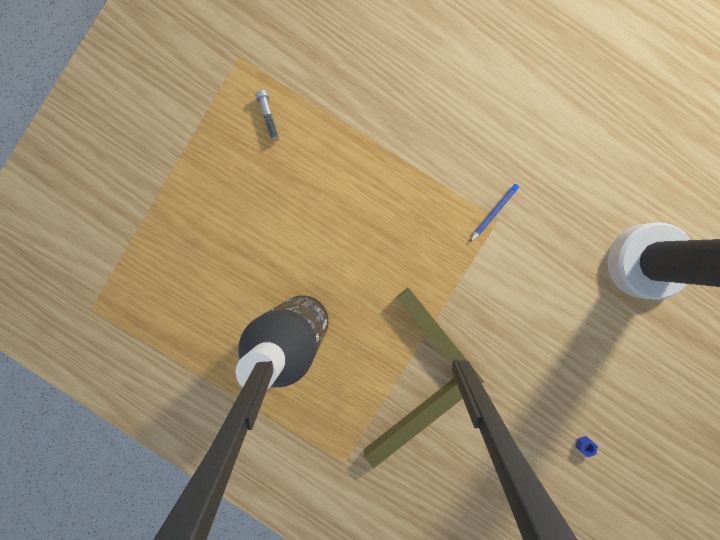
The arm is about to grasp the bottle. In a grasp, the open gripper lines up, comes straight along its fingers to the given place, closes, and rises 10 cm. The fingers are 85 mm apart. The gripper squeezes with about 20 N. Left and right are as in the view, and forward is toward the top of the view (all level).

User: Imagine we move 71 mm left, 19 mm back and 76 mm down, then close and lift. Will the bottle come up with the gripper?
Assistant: Yes

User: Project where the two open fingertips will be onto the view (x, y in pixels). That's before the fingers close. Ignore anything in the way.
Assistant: (203, 356) and (322, 355)
